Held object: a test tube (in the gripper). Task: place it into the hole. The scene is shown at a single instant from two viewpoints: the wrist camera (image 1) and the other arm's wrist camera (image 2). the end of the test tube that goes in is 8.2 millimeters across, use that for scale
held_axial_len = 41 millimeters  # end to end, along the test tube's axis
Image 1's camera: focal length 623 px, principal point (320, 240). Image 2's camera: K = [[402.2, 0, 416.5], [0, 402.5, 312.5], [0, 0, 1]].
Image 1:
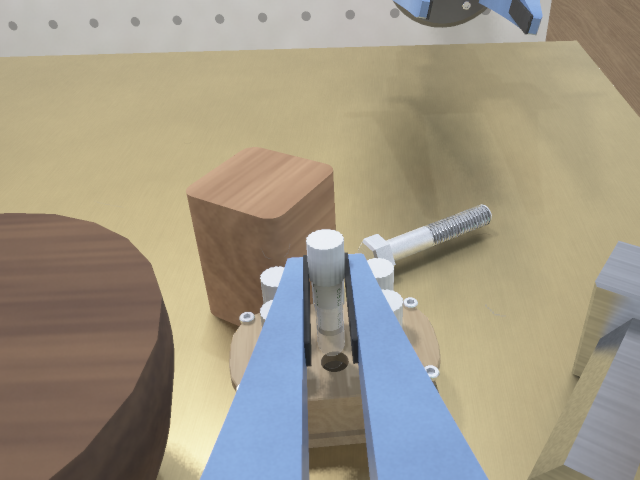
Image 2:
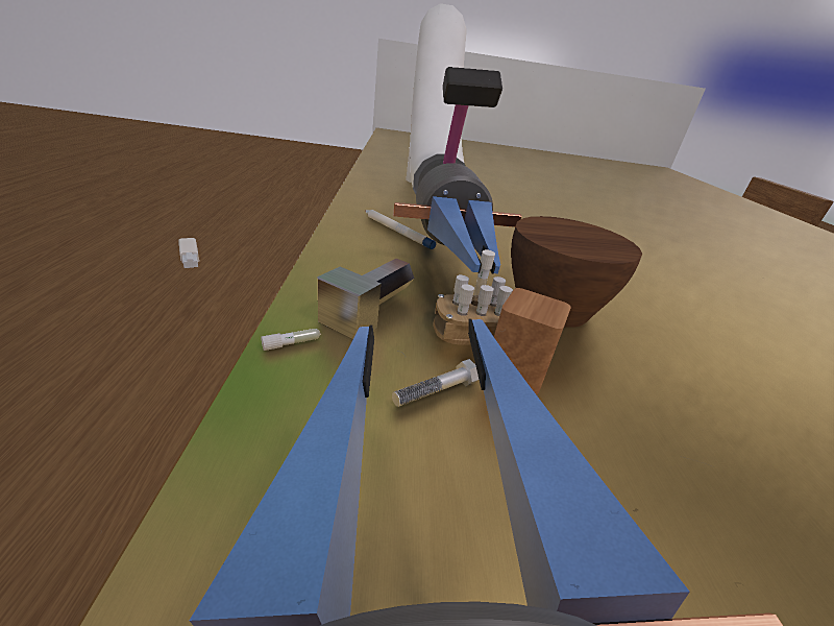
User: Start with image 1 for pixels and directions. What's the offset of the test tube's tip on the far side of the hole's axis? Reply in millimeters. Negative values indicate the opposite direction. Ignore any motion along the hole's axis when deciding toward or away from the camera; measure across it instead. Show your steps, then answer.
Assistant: Image 1: tip at (331, 352), hole at (334, 361)
Image 2: tip at (477, 297), hole at (475, 303)
Let g be the gap along the axis, d the offset away from image 1's camera, and s the offset to the right in image 1
s ≈ -0.7 mm
In image 1 it looks 2.9 mm out along the axis: 0.69 g + 0.72 d = 2.9
In image 2 it looks 5.0 mm out along the axis: 0.88 g - 0.45 d - 0.16 s = 5.0
Solving: g = 5.1 mm, d = -0.9 mm
Answer: -0.9
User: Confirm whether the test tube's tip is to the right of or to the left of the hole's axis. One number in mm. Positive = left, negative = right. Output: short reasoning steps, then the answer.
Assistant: Tip at (331, 352), hole at (334, 361)
Gap along the axis ≈ 5.1 mm
Pushed straight in, it lands at (332, 363)
Its miss has a component of 2.3 px left
Scale that way ≈ 3.2 px/mm
Offset = 2.3 / 3.2 = 0.7 mm
Answer: +0.7
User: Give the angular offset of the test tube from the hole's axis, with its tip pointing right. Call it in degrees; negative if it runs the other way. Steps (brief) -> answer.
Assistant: Tip at (331, 352)
30 mm back along its center line: (326, 273)
If it were straight, that would be at (327, 275)
The difference has a component of 0.3 px left
At about 3.56 px/mm, that's 0.3 / 3.56 = 0.1 mm
Its rear end leans asin(0.1 / 30) = 0° that way
Answer: 0
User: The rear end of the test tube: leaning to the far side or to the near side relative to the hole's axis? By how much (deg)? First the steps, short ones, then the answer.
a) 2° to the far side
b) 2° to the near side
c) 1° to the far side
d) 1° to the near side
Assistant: Tip at (331, 352)
30 mm back along its center line: (326, 273)
If it were straight, that would be at (327, 275)
The difference has a component of 2.6 px to the far side
At about 2.21 px/mm, that's 2.6 / 2.21 = 1.2 mm
Its rear end leans asin(1.2 / 30) = 2° that way, so its tip points to the near side
Answer: a
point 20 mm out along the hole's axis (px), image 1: (332, 313)
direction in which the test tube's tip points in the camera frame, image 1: [0.06, 0.84, 0.54]
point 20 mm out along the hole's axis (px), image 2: (480, 282)
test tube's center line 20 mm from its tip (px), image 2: (482, 276)
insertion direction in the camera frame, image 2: [-0.13, 0.85, 0.52]
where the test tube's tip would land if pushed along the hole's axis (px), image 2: (476, 302)
